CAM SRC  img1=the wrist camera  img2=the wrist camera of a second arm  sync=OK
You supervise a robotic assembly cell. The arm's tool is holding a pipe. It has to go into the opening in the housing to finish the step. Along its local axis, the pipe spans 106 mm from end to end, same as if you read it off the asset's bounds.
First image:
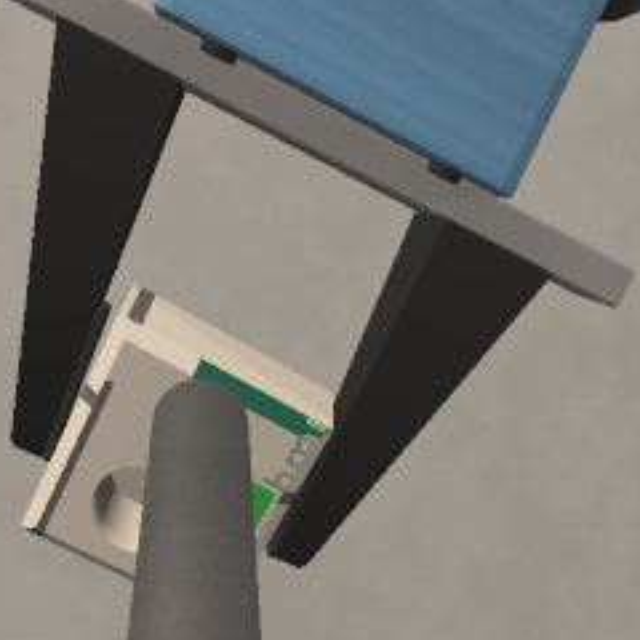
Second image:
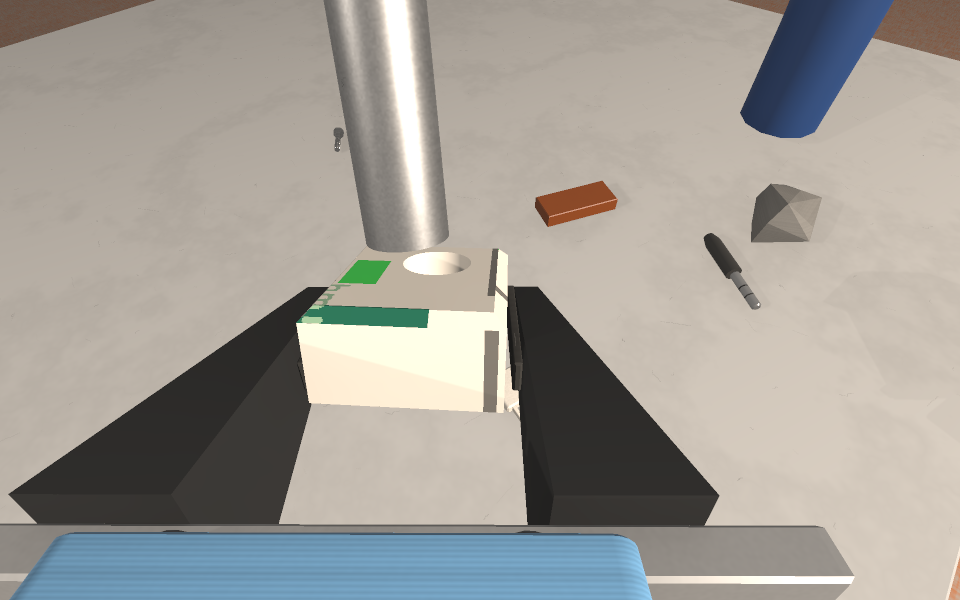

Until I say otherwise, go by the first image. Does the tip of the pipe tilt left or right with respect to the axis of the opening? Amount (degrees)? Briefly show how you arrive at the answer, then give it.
Tip at [200, 425]
50 mm back along its center line: [196, 597]
If it were straight, that would be at [157, 594]
The difference has a component of 37.7 px right
At about 9.48 px/mm, that's 37.7 / 9.48 = 4.0 mm
Its rear end leans asin(4.0 / 50) = 5° that way, so its tip points left
Final answer: left, 5°

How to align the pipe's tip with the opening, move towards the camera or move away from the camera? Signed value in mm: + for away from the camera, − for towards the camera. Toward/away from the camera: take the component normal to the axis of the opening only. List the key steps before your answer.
The first image: tip at [200, 425], opening at [138, 510]
The second image: tip at [408, 237], opening at [437, 262]
Let g be the gap along the axis, d the offset away from the first image's camera, and s the offset to the right in the first image
s ≈ 5.2 mm
In the first image it looks -13.9 mm out along the axis: 0.43 g + 0.9 d - 0.03 s = -13.9
In the second image it looks 4.1 mm out along the axis: 0.94 g + 0.34 d - 0.01 s = 4.1
Solving: g = 12.0 mm, d = -21.0 mm
Final answer: 21.0

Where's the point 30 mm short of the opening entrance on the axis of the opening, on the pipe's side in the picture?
[109, 602]

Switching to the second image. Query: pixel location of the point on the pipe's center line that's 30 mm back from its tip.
[379, 26]

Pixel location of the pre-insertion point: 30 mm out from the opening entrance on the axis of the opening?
[433, 113]

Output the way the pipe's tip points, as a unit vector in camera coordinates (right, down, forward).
[0.07, 0.90, 0.42]

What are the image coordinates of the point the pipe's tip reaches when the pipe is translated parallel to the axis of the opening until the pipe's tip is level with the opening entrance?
[411, 305]

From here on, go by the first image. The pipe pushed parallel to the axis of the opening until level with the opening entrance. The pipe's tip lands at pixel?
[208, 396]

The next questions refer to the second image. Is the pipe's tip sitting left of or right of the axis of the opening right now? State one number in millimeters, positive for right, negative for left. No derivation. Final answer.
-5.2

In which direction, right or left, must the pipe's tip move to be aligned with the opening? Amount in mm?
right, 5.2 mm
